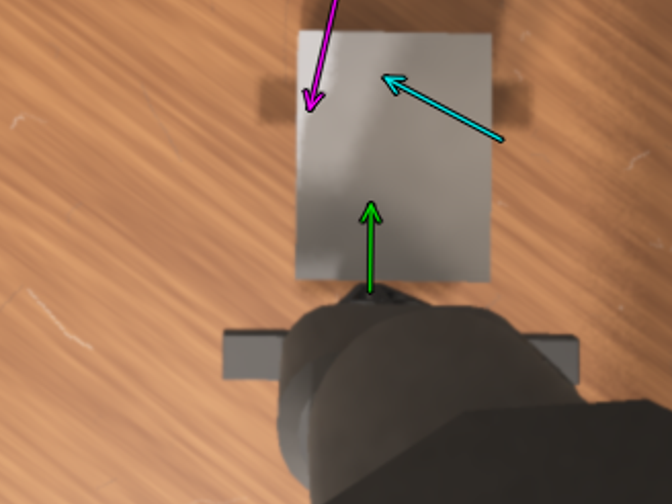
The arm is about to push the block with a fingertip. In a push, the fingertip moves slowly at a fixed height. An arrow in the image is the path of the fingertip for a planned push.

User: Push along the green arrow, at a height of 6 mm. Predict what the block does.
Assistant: It slides along with almost no turn.
